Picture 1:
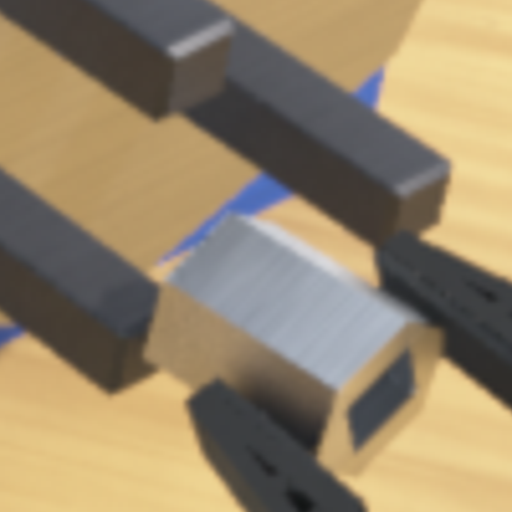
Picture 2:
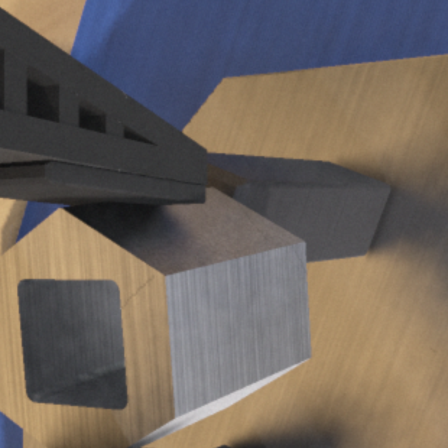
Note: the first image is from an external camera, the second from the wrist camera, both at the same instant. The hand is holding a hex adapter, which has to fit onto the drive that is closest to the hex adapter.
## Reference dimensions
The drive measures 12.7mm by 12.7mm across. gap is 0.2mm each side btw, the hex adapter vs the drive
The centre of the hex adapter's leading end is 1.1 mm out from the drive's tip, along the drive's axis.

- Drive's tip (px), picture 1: (151, 353)
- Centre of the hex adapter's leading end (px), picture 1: (207, 289)
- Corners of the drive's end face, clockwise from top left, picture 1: (128, 339), (183, 310), (173, 366), (118, 394)
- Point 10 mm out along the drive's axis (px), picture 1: (201, 390)
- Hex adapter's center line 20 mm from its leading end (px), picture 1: (319, 360)
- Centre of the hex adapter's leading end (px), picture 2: (221, 298)
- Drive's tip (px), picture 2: (189, 211)
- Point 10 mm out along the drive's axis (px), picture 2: (148, 212)
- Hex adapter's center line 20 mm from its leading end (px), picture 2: (130, 325)
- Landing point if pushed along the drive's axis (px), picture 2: (225, 297)
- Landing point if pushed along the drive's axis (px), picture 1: (201, 285)

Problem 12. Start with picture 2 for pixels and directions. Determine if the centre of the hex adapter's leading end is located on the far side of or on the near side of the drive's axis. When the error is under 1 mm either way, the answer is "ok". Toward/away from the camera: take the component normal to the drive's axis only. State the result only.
Near side

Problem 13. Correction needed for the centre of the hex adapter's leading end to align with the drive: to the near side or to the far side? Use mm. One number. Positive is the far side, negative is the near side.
+4.0

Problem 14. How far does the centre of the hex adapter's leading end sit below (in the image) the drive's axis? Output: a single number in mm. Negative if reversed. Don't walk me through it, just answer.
+11.2

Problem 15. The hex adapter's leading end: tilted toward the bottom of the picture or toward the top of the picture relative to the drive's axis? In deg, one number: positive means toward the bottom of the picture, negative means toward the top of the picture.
-4

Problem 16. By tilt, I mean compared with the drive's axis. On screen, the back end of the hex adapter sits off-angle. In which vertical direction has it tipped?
Down

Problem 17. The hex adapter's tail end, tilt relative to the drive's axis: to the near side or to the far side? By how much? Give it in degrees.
2° to the far side

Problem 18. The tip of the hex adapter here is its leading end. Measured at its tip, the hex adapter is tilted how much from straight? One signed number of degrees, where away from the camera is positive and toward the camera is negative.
-2°

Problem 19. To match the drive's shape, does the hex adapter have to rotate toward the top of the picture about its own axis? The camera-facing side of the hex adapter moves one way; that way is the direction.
No
